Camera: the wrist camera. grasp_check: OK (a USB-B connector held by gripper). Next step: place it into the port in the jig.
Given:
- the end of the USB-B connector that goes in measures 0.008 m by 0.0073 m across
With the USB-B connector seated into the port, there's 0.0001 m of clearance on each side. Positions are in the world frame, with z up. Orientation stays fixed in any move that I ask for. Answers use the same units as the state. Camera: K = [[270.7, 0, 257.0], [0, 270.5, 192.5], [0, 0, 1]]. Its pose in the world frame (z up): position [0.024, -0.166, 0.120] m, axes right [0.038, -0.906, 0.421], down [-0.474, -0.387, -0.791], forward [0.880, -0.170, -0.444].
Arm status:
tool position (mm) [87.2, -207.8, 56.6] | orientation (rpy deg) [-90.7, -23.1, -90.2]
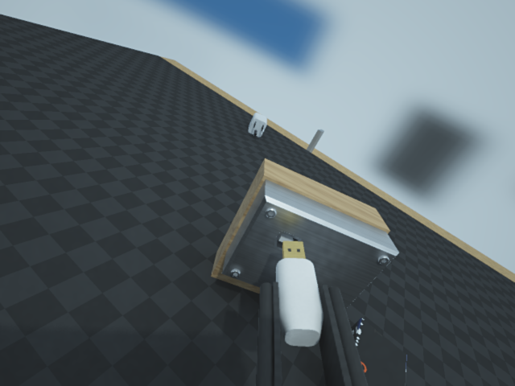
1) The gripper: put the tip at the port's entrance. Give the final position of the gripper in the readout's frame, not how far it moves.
[95.9, -208.1, 52.0]
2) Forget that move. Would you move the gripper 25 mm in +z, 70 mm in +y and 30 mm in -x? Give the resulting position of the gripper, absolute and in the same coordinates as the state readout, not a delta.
[57.2, -137.8, 81.6]
